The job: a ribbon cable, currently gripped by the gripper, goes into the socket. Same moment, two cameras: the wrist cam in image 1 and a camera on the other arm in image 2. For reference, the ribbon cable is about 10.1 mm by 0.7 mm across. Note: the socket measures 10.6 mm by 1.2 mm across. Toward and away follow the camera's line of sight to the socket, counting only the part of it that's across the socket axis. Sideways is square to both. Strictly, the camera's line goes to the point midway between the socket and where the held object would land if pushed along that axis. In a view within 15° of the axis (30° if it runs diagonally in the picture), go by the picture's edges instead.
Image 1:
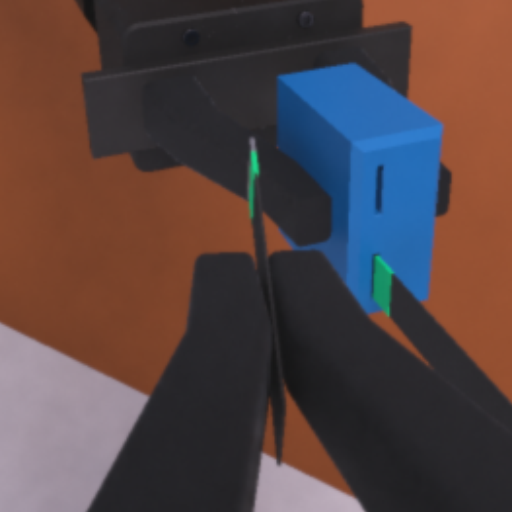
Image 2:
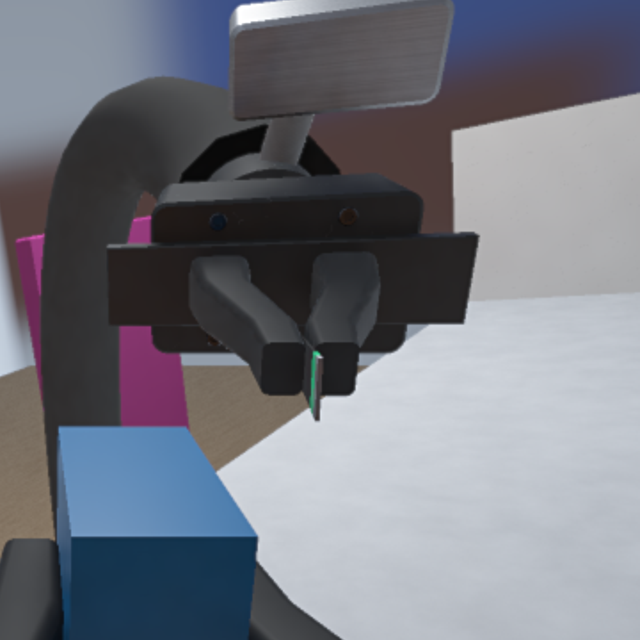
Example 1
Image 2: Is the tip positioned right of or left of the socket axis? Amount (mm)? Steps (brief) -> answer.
Tip at (318, 390), socket at (144, 488)
Gap along the axis ≈ 5.3 mm
Pushed straight in, it lands at (332, 399)
Its miss has a component of 179.9 px right
Scale that way ≈ 6.51 px/mm
Offset = 179.9 / 6.51 = 27.6 mm
Answer: right, 27.6 mm

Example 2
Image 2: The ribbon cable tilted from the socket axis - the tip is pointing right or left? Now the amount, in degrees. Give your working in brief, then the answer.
Tip at (318, 390)
30 mm back along its center line: (305, 367)
If it were straight, that would be at (259, 349)
The difference has a component of 44.6 px right
At about 5.05 px/mm, that's 44.6 / 5.05 = 8.8 mm
Its rear end leans asin(8.8 / 30) = 17° that way, so its tip points left
Answer: left, 17°

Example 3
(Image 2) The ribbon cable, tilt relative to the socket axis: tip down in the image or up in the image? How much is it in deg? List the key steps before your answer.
Tip at (318, 390)
30 mm back along its center line: (305, 367)
If it were straight, that would be at (259, 349)
The difference has a component of 15.8 px down in the image
At about 4.97 px/mm, that's 15.8 / 4.97 = 3.2 mm
Its rear end leans asin(3.2 / 30) = 6° that way, so its tip points up in the image
Answer: up, 6°

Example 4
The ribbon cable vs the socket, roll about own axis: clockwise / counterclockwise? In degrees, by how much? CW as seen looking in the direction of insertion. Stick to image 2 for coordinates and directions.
clockwise, 2°

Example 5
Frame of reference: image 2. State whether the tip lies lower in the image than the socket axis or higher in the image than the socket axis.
higher

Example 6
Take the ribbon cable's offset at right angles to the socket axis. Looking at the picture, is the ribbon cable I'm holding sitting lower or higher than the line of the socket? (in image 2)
higher
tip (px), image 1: (250, 163)
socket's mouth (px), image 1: (379, 191)
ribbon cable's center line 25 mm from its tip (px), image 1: (262, 264)
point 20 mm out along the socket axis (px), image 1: (440, 248)
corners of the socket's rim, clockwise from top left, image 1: (378, 167), (384, 165), (381, 214), (375, 215)
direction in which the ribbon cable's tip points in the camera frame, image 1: [0.03, -0.51, 0.86]
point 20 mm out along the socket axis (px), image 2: (127, 444)
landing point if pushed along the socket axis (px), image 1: (240, 149)

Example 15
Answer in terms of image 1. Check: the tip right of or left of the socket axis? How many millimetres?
left, 13.2 mm

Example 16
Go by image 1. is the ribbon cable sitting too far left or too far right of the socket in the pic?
too far left

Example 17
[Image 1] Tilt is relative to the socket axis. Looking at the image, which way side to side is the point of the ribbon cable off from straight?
Right

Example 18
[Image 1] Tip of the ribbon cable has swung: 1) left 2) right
2
